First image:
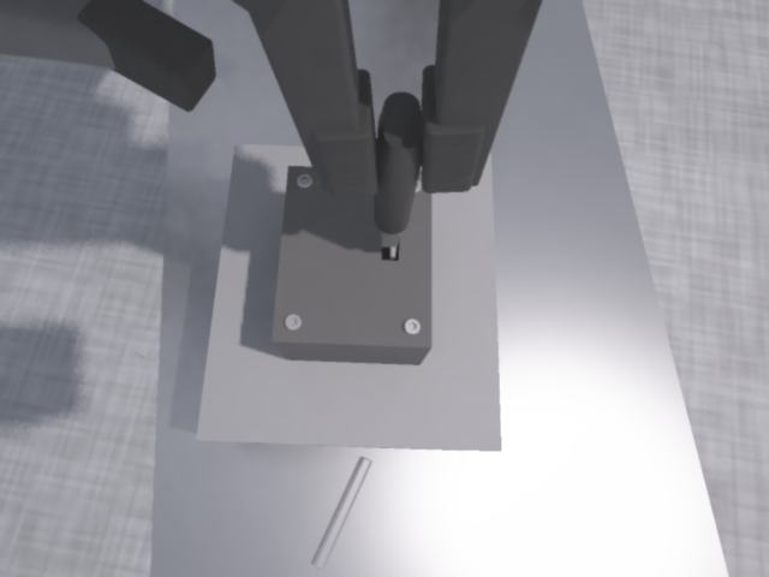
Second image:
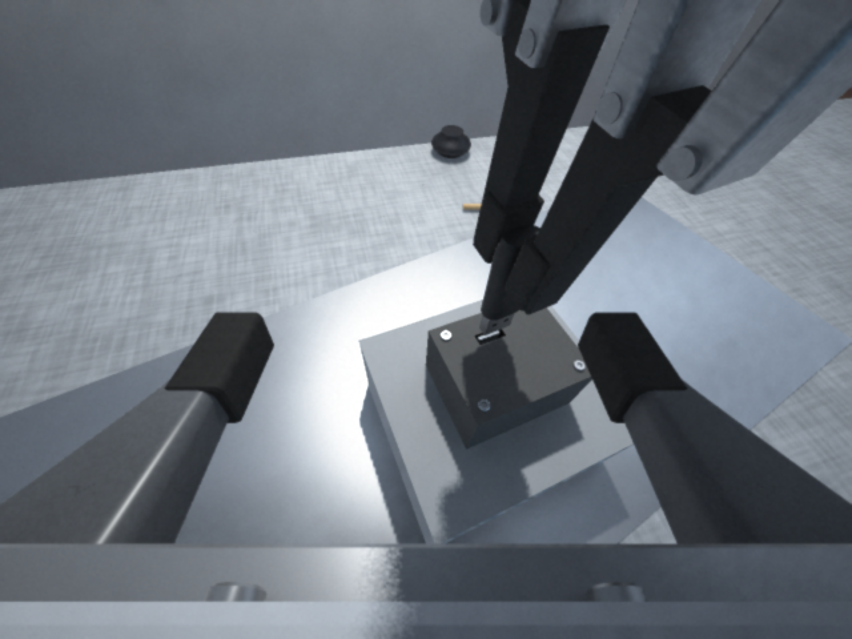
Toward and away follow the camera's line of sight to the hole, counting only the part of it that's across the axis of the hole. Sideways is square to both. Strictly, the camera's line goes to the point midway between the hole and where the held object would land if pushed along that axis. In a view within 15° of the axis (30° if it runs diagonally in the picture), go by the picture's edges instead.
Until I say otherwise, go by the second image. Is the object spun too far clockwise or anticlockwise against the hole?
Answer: anticlockwise
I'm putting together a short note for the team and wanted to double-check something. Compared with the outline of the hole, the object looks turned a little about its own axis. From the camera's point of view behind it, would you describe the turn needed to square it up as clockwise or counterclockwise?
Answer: Clockwise
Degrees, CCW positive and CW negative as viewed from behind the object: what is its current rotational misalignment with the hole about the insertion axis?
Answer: 3°
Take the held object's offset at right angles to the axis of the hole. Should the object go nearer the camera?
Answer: No
